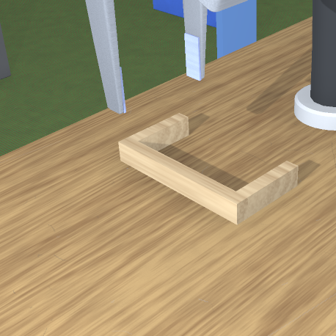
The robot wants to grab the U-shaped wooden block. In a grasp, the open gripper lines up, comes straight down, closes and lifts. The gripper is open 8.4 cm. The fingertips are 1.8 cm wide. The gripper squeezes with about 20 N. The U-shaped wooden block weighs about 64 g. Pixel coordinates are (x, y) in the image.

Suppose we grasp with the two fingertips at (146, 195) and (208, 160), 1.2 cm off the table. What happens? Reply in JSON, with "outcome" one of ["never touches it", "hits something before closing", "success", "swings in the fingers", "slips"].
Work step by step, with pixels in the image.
Way in: clear.
The fingers overlap it by 1.2 cm from their tips.
Width at the pads: 1.4 cm
Once gripped, the pads press on it head-on.
Weight: about 64 g
Center of mass: (193, 169), 2.0 cm horizontally from the middle of where it's gripped
The pads can hold that.
Answer: {"outcome": "success"}
